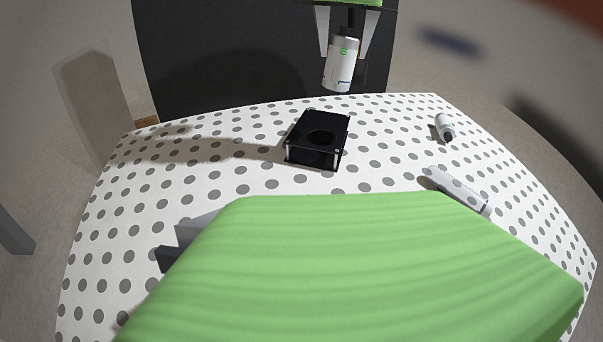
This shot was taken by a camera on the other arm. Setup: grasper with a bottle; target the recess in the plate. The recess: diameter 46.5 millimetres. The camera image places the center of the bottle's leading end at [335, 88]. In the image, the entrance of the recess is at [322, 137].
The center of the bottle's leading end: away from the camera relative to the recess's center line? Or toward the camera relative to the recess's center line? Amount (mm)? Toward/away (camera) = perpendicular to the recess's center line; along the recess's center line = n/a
Unclear from this view: probably between 7.0 mm toward and 6.0 mm away. I'd look again from closer, or from another side.
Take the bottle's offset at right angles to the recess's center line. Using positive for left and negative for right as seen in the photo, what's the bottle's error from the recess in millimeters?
-13.3 mm
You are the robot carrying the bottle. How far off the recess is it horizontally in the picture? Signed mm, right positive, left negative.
+13.3 mm
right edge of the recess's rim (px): [337, 138]
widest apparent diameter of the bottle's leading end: 25 px
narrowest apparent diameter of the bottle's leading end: 6 px
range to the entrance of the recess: 34.6 cm
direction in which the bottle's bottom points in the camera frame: [-0.14, 0.79, 0.60]
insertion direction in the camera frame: [0.00, 0.74, 0.67]
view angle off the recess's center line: 57°
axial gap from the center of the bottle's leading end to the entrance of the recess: 80.6 mm
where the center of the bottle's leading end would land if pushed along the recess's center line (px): [330, 137]
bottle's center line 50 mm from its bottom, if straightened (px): [337, 52]
